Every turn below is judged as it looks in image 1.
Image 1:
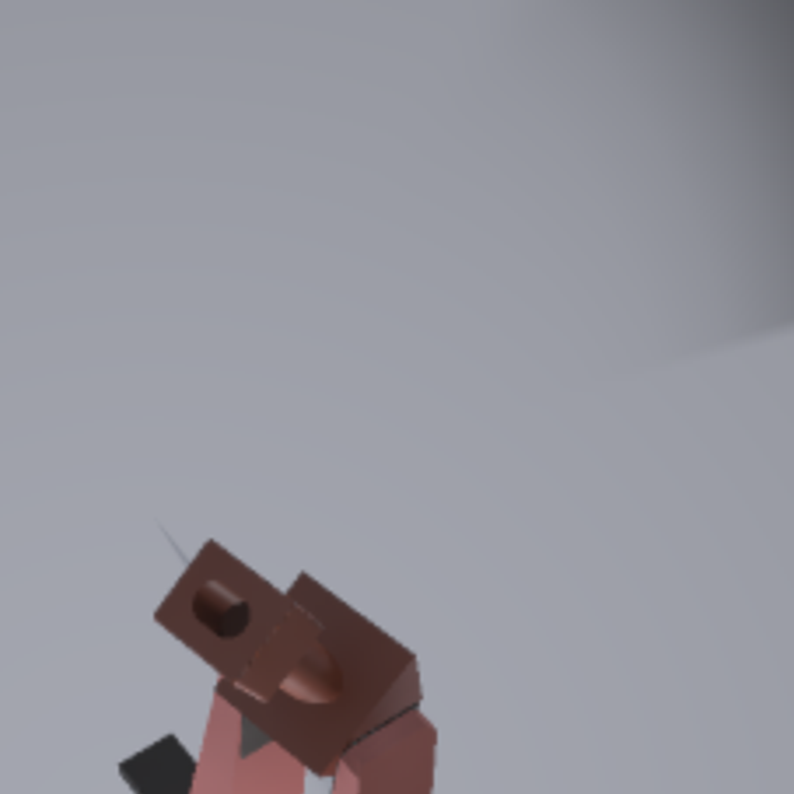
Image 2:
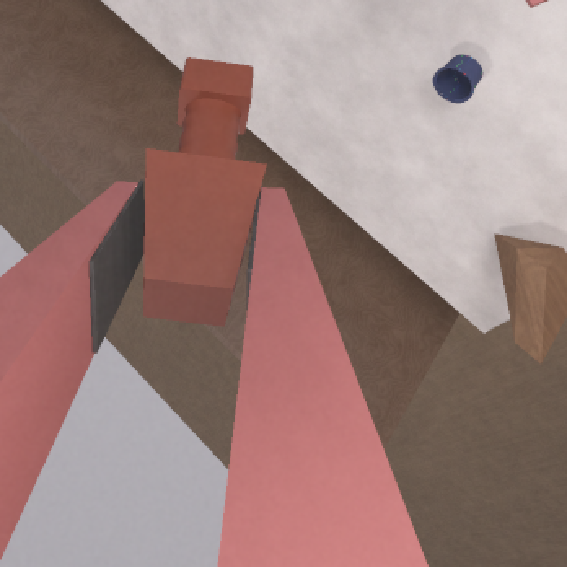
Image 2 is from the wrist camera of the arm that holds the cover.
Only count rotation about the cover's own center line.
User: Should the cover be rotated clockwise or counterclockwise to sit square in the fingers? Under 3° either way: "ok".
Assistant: clockwise

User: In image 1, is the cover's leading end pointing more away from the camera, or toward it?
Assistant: toward

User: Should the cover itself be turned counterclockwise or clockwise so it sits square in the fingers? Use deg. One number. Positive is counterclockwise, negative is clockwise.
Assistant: -8
